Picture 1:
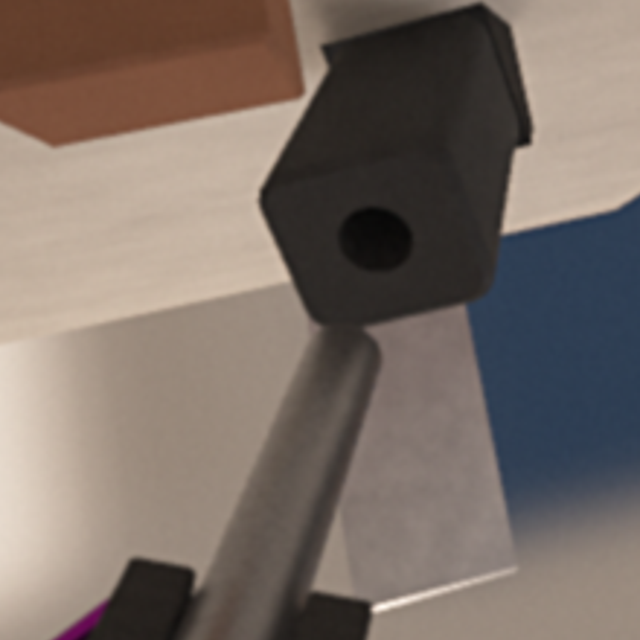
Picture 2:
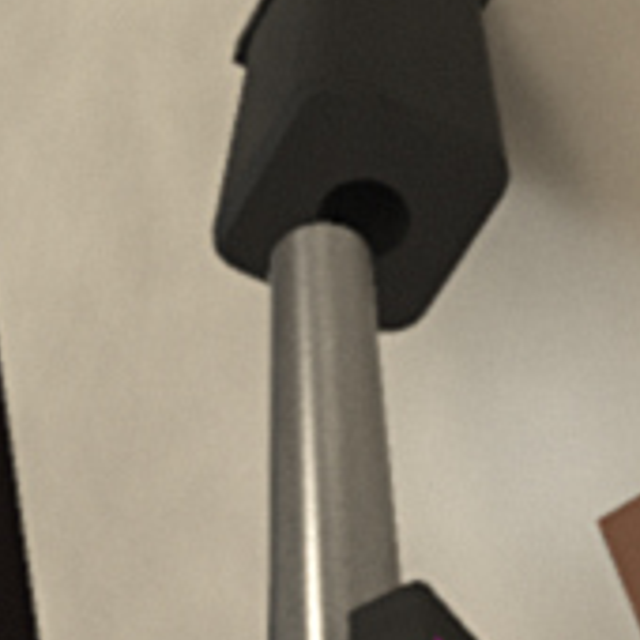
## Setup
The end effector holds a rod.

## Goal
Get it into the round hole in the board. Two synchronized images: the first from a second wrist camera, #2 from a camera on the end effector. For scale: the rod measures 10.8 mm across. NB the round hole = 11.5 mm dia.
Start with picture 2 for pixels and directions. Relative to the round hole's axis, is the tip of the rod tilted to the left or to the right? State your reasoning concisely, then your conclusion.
Tip at x=320, y=257
30 mm back along its center line: x=331, y=499
If it were straight, that would be at x=305, y=472
The difference has a component of 27.1 px to the right
At about 11.61 px/mm, that's 27.1 / 11.61 = 2.3 mm
Its rear end leans asin(2.3 / 30) = 4° that way, so its tip points to the left
=> left
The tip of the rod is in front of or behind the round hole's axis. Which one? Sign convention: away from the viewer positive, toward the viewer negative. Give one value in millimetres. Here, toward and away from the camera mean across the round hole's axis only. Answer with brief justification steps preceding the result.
Picture 2: tip at x=320, y=257, round hole at x=363, y=219
Picture 1: tip at x=344, y=354, round hole at x=375, y=240
Let g be the gap along the axis, d the offset away from picture 2's camera, and s the offset to the right in picture 2
s ≈ -4.7 mm
In picture 2 it looks 4.0 mm out along the axis: 0.57 g + 0.82 d + 0.02 s = 4.0
In picture 1 it looks 16.0 mm out along the axis: 0.56 g - 0.73 d - 0.39 s = 16.0
Solving: g = 16.7 mm, d = -6.6 mm
=> -6.6
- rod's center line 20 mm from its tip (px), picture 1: x=312, y=440
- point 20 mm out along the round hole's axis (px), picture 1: x=347, y=321
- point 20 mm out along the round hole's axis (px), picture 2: x=361, y=329
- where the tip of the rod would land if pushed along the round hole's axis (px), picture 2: x=326, y=171
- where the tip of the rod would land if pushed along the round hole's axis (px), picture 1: x=368, y=284
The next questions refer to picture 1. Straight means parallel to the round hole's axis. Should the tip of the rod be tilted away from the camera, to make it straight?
No
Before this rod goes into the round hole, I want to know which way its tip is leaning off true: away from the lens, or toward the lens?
Away from the lens
